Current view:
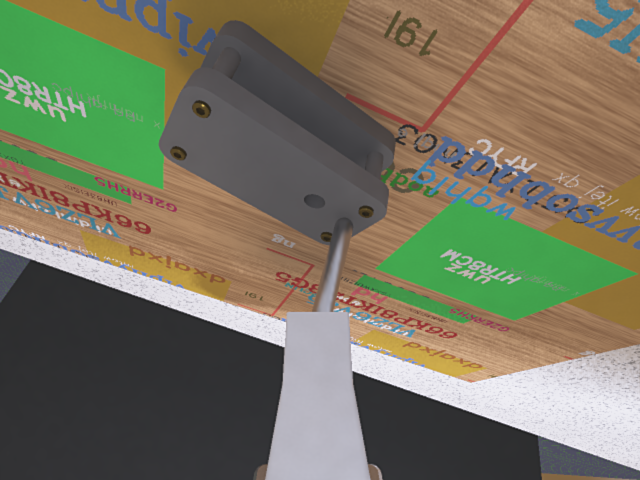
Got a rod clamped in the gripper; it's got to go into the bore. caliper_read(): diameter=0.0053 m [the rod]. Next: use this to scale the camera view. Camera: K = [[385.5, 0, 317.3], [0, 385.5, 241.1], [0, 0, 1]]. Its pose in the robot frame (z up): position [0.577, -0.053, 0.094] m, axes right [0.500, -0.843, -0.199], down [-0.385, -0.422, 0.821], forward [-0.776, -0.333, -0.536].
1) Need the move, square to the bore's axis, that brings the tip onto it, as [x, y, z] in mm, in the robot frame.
[0.0, 10.7, 0.0]
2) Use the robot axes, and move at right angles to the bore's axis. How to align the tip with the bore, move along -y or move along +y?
+y
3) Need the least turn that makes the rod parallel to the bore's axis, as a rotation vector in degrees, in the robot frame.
[-1, 7, 0]
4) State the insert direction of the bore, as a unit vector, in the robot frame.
[0.00, 0.00, -1.00]
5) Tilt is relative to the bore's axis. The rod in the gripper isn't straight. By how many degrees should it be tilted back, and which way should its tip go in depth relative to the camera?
7°, tip away from the camera
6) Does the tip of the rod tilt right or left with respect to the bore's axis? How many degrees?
right, 2°
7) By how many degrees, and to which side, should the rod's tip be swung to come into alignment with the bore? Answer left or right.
2 degrees, left
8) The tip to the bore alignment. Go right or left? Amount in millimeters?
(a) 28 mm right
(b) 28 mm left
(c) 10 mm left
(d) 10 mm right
c
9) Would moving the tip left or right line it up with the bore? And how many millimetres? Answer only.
left, 10 mm
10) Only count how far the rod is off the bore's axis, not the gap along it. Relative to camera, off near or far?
Far
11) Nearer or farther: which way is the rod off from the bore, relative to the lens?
Farther
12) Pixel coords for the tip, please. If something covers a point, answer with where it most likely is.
[345, 219]
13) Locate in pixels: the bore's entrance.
[314, 201]
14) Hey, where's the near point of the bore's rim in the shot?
[315, 194]
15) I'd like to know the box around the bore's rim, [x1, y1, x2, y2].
[303, 194, 325, 208]
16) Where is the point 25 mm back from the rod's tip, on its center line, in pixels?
[325, 300]
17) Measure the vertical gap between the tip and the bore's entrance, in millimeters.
0 mm
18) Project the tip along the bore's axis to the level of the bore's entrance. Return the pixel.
[346, 218]
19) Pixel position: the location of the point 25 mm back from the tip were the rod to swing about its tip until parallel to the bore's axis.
[329, 297]
